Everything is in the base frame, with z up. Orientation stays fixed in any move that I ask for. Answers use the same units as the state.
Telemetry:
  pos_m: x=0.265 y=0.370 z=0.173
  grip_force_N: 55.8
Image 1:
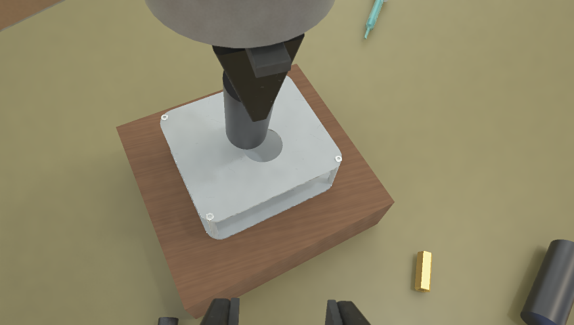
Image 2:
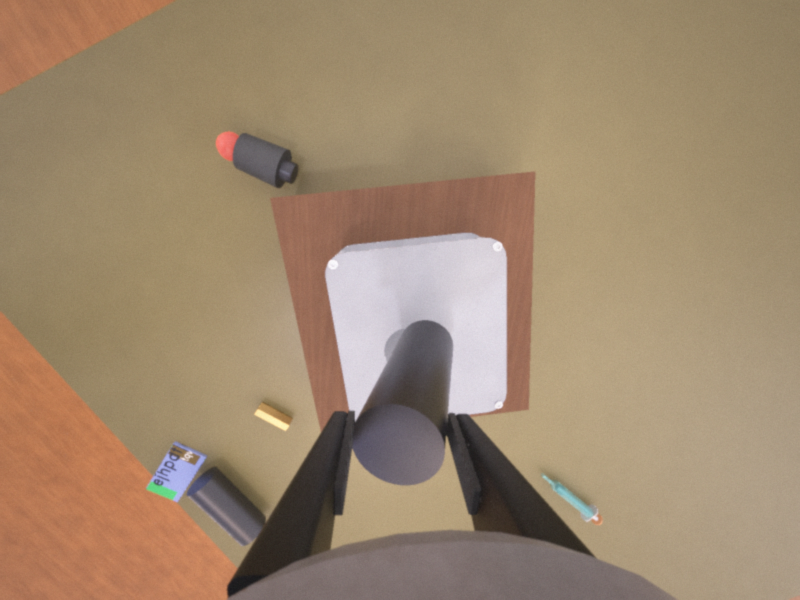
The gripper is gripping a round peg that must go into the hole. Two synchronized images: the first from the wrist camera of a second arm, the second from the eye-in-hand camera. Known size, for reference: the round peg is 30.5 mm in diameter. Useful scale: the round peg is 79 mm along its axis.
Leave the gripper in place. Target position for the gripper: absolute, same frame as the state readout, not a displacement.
x=0.265 y=0.370 z=0.173
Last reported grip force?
55.8 N
